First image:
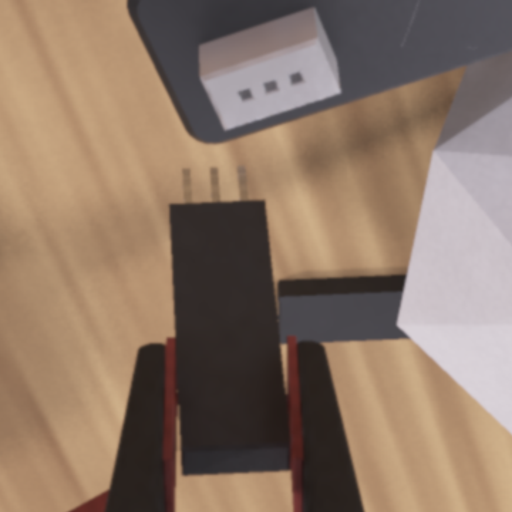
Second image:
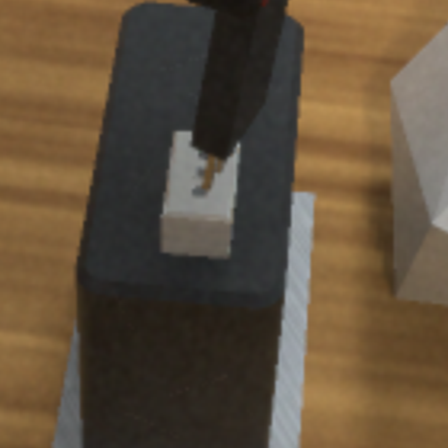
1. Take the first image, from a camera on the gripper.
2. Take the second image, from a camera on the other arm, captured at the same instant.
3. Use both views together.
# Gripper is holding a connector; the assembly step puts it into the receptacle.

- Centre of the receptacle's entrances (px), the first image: (270, 87)
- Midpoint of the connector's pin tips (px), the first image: (213, 170)
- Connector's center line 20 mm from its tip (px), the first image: (226, 332)
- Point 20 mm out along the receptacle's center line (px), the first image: (280, 220)
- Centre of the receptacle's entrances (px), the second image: (202, 172)
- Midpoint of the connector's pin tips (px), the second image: (218, 170)
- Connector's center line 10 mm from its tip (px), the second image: (234, 93)
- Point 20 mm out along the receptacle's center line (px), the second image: (209, 18)
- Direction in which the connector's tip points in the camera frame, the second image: [-0.14, 0.66, 0.74]
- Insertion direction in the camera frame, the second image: [-0.04, 0.67, 0.74]
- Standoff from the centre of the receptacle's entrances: 7 mm
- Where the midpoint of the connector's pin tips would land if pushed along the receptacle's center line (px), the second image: (215, 223)
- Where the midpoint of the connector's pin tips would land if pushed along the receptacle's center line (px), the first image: (212, 123)
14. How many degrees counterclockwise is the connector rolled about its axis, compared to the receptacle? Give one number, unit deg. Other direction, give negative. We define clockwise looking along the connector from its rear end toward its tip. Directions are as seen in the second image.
-20
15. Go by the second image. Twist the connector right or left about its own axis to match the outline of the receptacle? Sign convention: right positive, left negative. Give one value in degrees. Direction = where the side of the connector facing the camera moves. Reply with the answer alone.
20
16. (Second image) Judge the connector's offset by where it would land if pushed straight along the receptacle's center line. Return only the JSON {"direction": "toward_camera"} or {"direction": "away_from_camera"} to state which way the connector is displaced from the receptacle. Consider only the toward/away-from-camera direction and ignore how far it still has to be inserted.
{"direction": "toward_camera"}
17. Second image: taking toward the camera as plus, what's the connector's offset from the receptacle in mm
+7 mm
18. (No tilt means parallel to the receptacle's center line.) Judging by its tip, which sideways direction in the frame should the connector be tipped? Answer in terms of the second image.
Right
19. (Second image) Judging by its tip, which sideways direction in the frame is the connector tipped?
Left
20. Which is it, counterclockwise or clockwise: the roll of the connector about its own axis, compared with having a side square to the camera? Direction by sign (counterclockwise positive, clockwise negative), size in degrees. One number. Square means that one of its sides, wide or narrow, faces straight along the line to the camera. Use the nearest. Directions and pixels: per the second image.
-16
